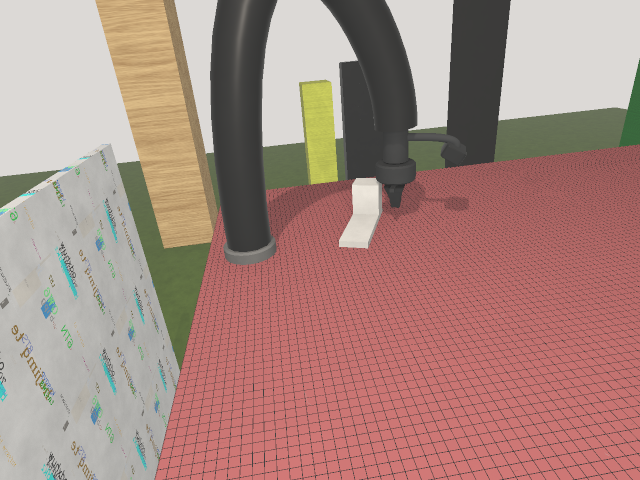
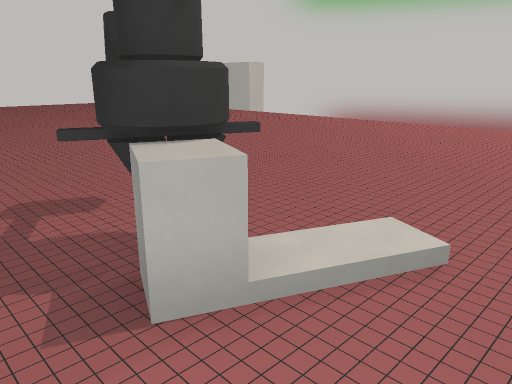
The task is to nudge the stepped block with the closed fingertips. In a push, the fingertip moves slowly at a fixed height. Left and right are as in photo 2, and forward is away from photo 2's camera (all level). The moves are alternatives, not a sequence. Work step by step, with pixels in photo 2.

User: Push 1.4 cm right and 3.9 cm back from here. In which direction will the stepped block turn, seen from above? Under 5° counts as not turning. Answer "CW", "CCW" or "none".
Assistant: Center of mass: (237, 232)
Path: (171, 214) to (183, 238)
Looking along the push, its line passes 2.5 cm right of the center of mass.
Pushing on the right turns it counterclockwise.
Answer: CCW

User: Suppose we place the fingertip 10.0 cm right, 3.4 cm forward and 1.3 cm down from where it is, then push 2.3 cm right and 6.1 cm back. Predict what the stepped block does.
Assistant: Center of mass: (237, 232)
Path: (325, 216) to (384, 251)
Looking along the push, its line passes 8.1 cm left of the center of mass.
Pushing on the left turns it clockwise.
Answer: It slides, and turns clockwise by about 25° (seen from above).
